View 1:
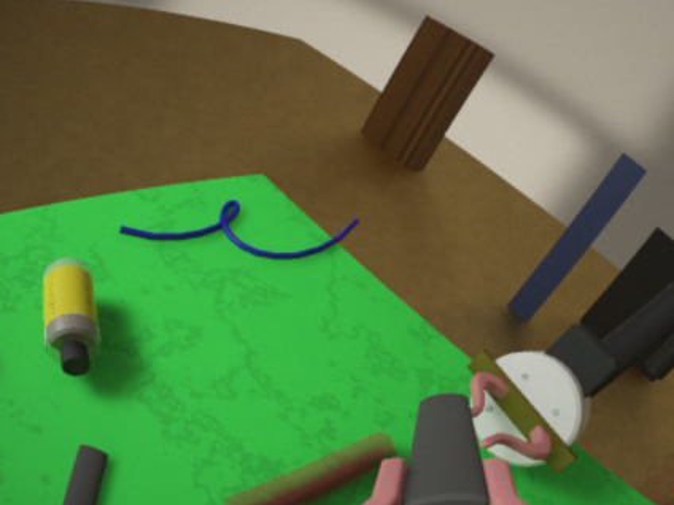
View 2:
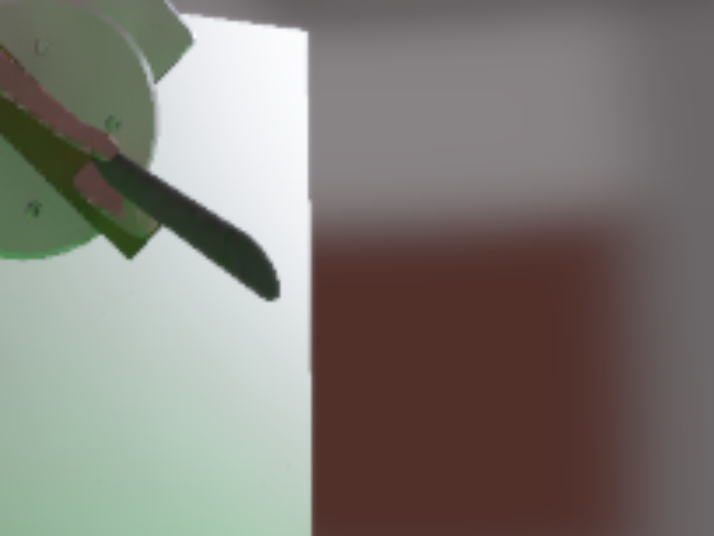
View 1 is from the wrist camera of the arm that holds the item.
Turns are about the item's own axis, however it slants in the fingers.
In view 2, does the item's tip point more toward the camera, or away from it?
Toward
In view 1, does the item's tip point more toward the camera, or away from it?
Away
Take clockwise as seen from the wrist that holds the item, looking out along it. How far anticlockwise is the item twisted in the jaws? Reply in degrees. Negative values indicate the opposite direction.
6.8
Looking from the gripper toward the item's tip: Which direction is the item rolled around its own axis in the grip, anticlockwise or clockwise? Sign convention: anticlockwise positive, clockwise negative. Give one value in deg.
6.8
